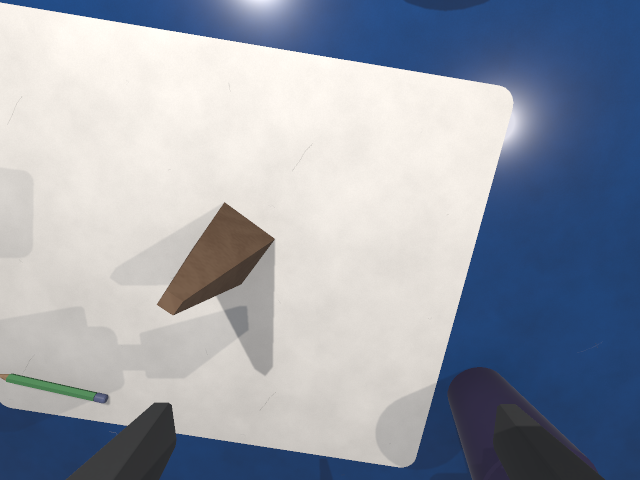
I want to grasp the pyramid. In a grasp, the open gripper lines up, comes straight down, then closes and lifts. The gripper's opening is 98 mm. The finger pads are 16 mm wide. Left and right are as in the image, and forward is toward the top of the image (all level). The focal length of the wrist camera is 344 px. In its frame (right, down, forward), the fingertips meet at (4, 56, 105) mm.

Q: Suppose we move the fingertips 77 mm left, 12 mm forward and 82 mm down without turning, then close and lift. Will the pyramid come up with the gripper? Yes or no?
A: Yes

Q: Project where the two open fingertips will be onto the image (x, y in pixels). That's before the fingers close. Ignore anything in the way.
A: (97, 286) and (278, 285)
